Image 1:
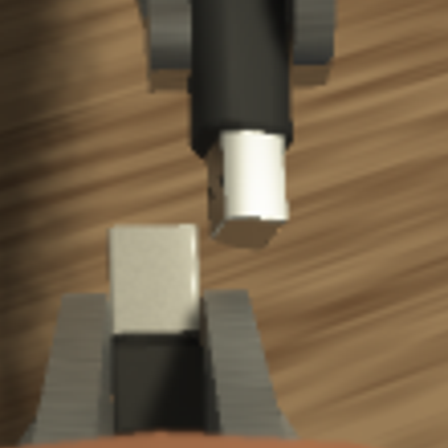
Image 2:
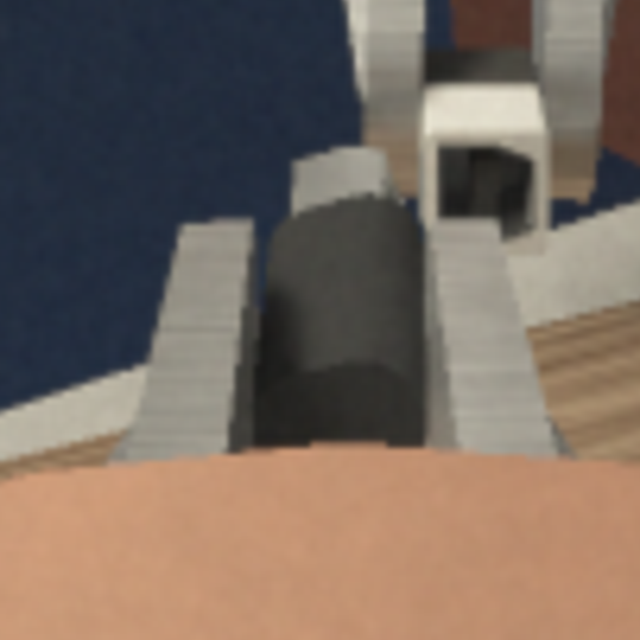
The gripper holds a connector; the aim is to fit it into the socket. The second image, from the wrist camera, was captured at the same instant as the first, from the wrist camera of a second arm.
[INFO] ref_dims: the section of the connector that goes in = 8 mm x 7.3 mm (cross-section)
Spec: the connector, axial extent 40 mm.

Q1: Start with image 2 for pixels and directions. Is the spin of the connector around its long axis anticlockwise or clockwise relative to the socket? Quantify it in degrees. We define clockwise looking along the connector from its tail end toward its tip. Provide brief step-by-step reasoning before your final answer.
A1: Across its tip, its midline runs from (311, 201) to (393, 177)
Matched to the socket, that would run from (309, 189) to (395, 190)
So it's rolled about 18° anticlockwise
Answer: anticlockwise, 18 degrees
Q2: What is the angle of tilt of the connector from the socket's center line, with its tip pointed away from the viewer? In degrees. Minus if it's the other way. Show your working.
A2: If it were straight, the connector would be seen about 20° from end-on
It's seen about 25° from end-on
Its tail end leans 25 - 20 = 5° away from the viewer, so its tip points toward the viewer
Answer: -5
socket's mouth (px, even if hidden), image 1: (151, 243)
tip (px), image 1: (246, 233)
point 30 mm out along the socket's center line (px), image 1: (141, 20)
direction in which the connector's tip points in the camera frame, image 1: [0.03, 0.92, -0.39]
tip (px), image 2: (352, 189)
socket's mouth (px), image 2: (486, 195)
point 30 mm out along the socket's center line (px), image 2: (504, 334)
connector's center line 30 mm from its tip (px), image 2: (341, 363)
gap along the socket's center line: 0.6 mm
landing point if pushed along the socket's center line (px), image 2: (352, 187)
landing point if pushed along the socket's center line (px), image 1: (246, 238)
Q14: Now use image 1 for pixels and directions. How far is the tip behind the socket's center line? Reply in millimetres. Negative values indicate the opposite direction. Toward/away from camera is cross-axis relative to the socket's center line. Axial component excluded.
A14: -0.1
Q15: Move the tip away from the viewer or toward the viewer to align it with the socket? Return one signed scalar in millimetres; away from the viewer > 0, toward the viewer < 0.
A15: 0.1
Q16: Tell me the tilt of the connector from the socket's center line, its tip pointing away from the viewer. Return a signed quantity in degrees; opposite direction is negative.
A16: -5
